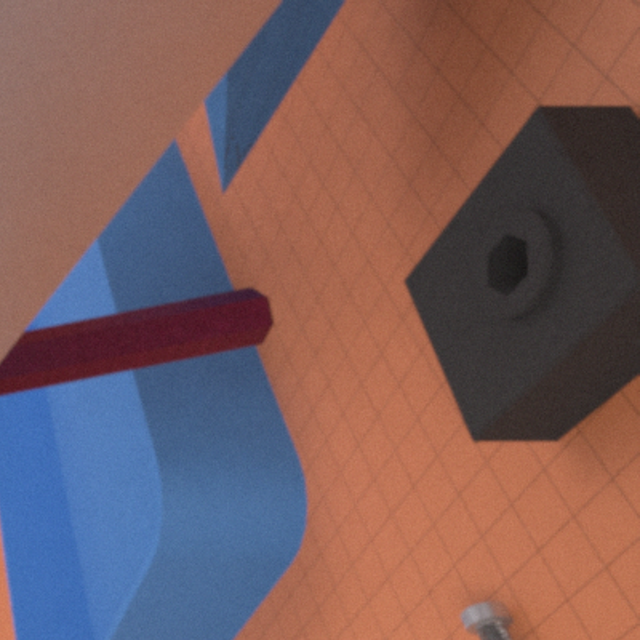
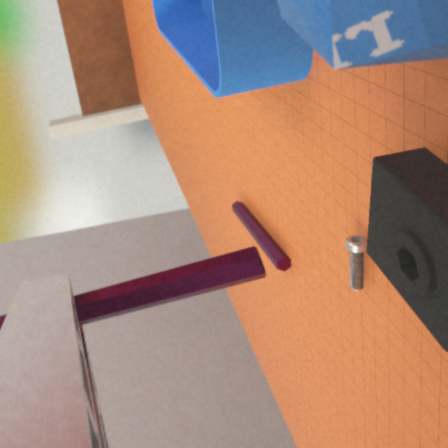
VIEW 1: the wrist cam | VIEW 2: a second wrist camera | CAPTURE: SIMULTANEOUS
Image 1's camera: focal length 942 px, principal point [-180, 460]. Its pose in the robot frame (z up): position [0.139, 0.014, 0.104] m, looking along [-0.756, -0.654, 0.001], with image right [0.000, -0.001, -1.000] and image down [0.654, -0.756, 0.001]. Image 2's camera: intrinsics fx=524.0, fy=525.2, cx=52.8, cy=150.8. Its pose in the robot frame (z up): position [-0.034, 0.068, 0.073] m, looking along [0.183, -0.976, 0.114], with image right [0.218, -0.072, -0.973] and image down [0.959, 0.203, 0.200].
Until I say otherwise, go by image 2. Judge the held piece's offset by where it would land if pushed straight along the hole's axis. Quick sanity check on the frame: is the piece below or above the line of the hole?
Above
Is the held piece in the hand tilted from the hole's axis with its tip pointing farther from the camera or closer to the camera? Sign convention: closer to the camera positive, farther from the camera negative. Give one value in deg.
10
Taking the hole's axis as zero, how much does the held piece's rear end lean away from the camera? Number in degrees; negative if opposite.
10
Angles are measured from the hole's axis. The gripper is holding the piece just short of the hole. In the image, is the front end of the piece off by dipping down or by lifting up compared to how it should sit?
up
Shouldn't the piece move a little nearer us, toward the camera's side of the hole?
Yes
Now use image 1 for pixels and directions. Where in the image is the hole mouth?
[506, 264]
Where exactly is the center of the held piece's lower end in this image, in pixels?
[260, 314]
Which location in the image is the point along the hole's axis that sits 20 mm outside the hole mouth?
[355, 264]
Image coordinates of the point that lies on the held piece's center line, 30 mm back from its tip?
[52, 355]
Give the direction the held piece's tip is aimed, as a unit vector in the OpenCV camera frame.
[0.98, -0.20, 0.04]
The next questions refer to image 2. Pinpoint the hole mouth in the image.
[407, 263]
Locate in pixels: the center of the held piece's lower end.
[261, 261]
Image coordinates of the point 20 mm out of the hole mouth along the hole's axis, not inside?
[315, 279]
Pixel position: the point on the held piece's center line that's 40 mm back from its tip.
[109, 301]
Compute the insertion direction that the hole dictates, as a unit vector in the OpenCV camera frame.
[0.97, -0.20, -0.11]
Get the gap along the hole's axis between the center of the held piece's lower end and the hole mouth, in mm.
29.0 mm
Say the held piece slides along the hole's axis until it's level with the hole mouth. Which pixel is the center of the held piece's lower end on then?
[384, 239]
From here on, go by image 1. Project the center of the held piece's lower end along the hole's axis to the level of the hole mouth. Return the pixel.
[467, 314]
